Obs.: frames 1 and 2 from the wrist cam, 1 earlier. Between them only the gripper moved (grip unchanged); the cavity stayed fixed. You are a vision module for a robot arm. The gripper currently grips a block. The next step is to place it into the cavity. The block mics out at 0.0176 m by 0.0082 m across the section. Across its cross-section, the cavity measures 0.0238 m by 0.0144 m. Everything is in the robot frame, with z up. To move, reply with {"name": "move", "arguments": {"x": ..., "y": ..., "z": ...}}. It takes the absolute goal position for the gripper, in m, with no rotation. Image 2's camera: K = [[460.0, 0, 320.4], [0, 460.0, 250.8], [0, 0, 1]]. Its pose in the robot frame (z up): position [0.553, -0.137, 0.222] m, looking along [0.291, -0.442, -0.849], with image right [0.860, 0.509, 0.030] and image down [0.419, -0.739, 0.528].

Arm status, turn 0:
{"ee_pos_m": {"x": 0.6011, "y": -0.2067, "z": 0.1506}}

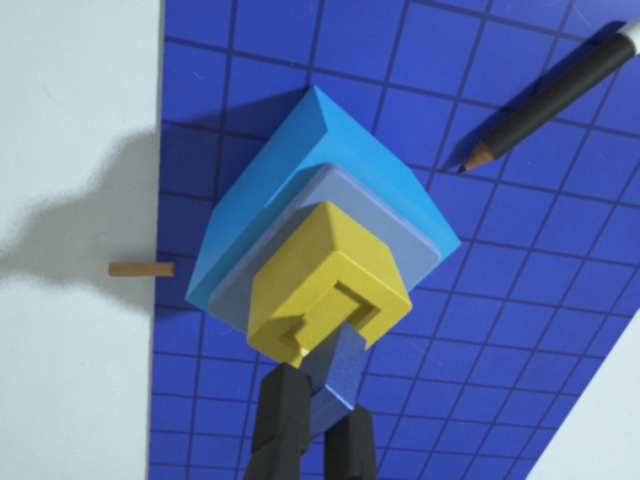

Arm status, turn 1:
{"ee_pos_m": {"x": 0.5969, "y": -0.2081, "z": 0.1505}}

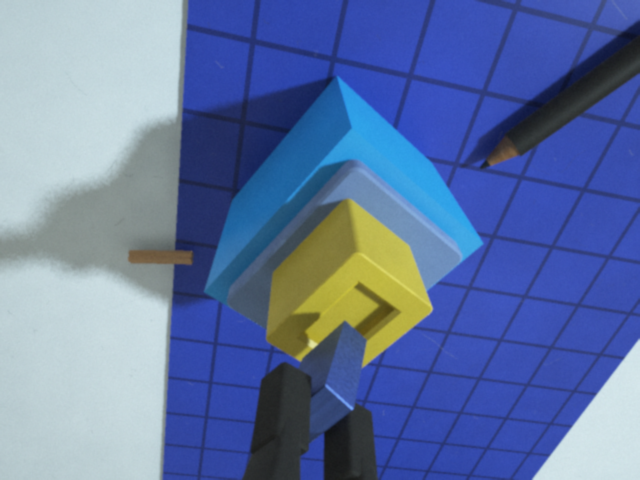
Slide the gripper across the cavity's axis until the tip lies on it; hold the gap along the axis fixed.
{"name": "move", "arguments": {"x": 0.5994, "y": -0.2039, "z": 0.1505}}
